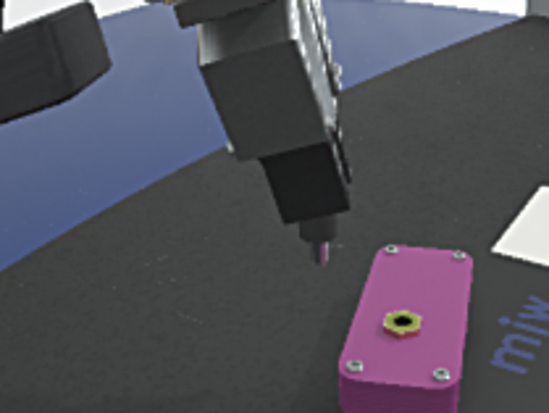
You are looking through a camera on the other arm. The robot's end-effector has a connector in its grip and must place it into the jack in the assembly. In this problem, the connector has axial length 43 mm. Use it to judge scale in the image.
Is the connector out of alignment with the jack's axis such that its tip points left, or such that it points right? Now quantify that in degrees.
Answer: 0°
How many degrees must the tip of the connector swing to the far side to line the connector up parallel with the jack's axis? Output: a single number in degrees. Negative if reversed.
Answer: -6
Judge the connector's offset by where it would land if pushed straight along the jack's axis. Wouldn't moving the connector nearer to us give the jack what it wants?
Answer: Yes
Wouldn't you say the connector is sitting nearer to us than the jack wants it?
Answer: No
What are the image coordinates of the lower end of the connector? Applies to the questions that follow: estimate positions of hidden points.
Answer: (320, 261)
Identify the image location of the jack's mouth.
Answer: (402, 321)
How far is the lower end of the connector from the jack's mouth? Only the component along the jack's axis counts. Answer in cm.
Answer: 1.7 cm
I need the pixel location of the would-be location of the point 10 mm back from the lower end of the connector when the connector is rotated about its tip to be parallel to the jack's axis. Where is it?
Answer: (318, 234)
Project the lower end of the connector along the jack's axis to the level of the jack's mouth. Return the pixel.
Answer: (322, 305)
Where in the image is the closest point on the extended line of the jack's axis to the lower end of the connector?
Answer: (403, 276)
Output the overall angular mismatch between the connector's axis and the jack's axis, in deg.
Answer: 6
